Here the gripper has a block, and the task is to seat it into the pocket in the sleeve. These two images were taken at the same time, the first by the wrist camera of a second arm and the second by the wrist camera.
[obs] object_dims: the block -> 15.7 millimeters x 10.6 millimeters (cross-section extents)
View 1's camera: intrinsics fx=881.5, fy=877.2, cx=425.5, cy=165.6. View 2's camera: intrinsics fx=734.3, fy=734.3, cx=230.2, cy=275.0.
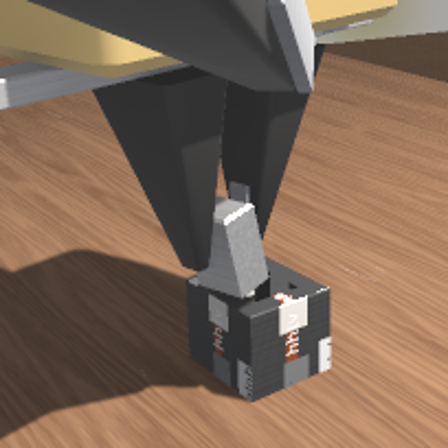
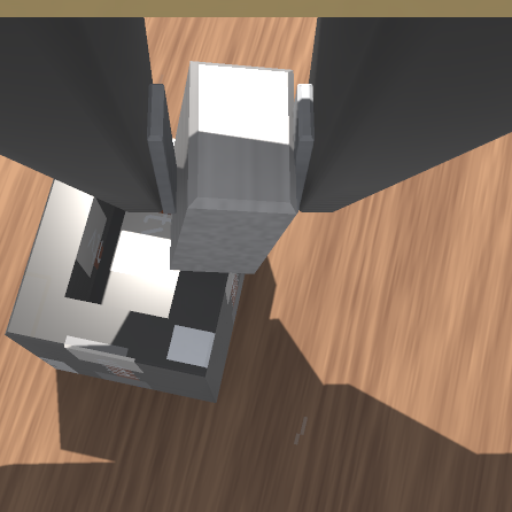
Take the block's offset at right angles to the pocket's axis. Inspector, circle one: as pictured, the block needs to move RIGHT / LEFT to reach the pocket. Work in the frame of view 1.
Right
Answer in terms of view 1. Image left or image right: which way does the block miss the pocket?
Image left
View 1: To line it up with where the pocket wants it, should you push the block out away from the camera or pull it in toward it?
Push out
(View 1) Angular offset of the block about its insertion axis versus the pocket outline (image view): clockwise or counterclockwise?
counterclockwise
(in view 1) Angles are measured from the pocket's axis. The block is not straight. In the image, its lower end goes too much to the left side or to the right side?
right
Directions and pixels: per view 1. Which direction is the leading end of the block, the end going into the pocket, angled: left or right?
right
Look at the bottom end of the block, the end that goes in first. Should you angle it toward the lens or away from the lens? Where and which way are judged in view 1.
toward
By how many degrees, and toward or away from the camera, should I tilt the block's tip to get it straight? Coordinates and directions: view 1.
7 degrees, toward the camera.
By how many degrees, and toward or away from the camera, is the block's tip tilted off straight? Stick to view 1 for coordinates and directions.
7 degrees, away from the camera.
